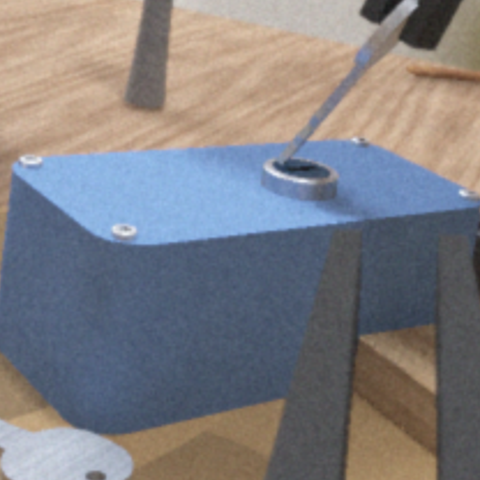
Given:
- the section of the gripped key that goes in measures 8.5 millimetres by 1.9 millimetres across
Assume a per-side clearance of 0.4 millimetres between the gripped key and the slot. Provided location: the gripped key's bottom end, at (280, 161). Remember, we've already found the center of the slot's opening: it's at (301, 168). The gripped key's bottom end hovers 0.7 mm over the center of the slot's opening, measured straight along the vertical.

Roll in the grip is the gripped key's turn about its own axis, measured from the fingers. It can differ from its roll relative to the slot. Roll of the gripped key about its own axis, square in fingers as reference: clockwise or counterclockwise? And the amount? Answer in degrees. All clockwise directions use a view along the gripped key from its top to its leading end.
Hard to tell from this view: probably between 1 deg counterclockwise and 33 deg counterclockwise. A closer look or another angle would help.
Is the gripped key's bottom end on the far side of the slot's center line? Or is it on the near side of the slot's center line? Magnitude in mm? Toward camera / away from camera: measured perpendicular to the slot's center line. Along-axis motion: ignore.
1 mm to the far side
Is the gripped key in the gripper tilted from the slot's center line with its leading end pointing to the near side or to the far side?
Far side
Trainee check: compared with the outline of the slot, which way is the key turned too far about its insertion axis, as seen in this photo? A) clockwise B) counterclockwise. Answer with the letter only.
B
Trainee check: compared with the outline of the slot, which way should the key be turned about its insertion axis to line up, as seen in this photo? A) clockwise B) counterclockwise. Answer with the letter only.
A
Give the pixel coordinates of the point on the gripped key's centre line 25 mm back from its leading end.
(342, 89)
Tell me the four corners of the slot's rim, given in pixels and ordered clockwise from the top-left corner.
(283, 168), (313, 165), (319, 169), (289, 171)
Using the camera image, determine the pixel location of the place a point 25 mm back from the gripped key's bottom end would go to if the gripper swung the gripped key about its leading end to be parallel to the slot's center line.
(296, 62)
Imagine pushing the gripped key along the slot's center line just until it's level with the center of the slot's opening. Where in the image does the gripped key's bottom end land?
(280, 164)
